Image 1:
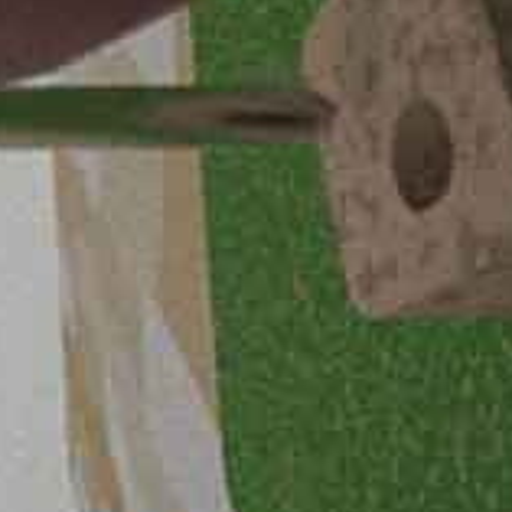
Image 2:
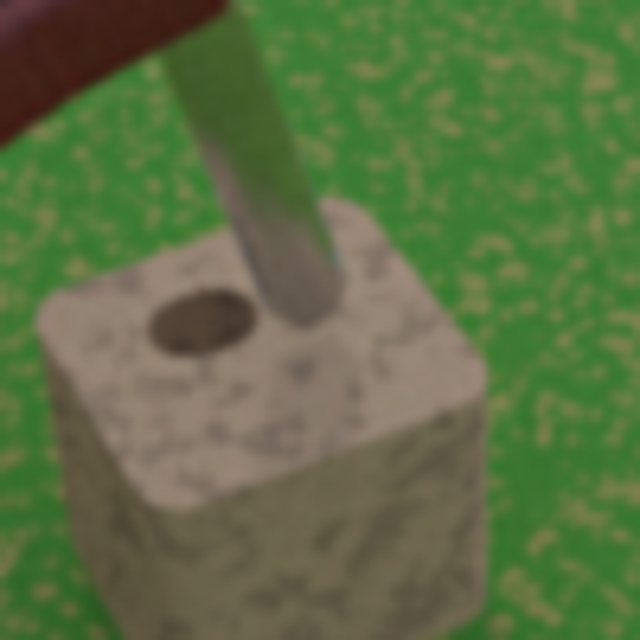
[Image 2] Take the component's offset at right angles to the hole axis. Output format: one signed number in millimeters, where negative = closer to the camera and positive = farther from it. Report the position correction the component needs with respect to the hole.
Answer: 4.6

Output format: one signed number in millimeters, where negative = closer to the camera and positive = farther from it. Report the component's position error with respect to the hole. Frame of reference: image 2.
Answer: -4.6

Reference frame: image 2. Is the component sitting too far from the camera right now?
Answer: No

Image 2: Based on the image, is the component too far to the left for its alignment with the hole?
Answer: No

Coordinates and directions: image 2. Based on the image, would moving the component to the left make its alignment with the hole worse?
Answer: No

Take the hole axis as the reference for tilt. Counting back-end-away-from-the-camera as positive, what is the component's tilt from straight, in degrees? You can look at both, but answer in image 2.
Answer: -5 degrees

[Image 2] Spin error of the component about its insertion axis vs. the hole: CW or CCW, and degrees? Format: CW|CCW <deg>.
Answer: CW 17

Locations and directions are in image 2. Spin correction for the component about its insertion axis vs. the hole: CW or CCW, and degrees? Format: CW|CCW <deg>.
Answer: CCW 17

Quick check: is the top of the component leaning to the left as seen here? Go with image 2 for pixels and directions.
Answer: Yes.

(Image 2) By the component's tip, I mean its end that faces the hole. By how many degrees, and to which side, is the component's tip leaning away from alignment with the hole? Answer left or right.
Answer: 13 degrees, right
